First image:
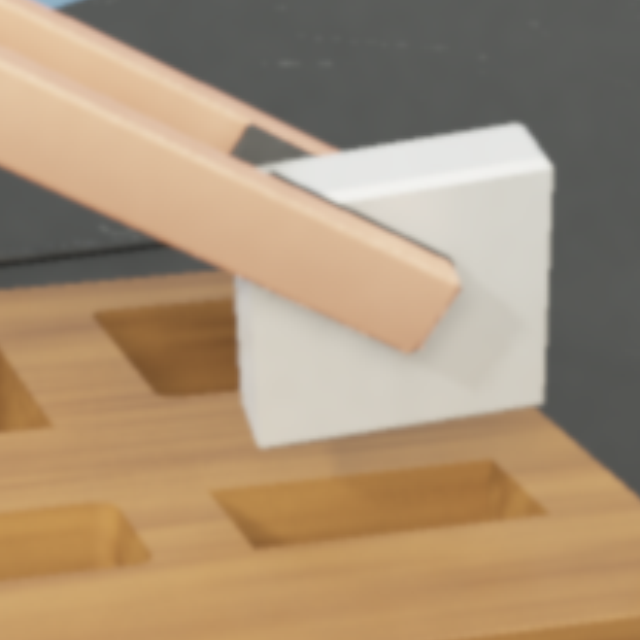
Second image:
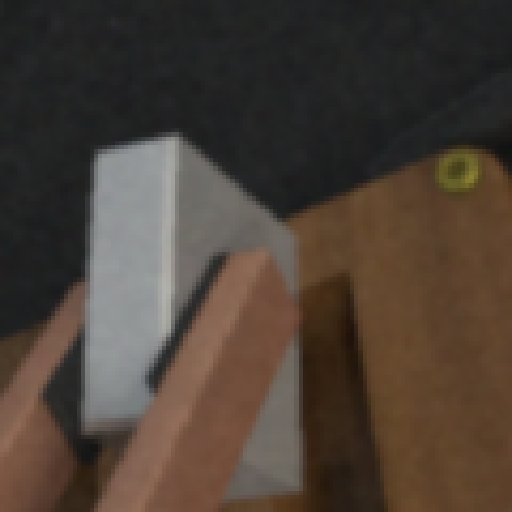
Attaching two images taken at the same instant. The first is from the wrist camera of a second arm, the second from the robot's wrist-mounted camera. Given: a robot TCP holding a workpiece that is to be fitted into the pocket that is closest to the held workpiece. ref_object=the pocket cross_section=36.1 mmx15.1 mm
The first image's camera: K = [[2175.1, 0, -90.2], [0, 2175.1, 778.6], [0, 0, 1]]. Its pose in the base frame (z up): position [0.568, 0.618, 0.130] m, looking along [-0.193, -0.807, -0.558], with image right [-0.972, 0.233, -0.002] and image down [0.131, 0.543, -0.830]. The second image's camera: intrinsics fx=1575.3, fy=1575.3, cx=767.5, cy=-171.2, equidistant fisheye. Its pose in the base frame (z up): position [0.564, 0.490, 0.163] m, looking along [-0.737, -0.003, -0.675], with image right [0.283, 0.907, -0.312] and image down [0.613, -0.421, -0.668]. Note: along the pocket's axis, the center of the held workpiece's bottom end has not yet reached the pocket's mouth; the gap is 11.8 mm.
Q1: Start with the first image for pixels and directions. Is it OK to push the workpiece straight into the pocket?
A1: No. Tilt the workpiece's back end 7° to the right and 7° further from the camera, pivoting on its leading end. Turn it 11° anticlockwise, as seen from its back end. Then push it straight in.
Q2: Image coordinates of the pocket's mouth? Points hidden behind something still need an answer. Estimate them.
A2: (377, 502)
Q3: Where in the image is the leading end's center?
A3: (389, 408)
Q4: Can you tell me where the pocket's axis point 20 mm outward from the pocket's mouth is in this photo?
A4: (398, 339)
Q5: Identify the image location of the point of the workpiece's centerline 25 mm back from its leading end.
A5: (387, 201)
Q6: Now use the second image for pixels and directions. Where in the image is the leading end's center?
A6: (261, 368)
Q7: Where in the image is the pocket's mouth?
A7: (314, 409)
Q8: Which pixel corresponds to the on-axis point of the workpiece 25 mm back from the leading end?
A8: (146, 292)
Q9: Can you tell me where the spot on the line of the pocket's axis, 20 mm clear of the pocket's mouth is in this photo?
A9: (221, 336)
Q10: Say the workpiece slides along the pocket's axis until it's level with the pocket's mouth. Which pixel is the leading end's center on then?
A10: (314, 409)
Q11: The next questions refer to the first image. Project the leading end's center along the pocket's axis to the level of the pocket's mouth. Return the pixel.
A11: (377, 502)
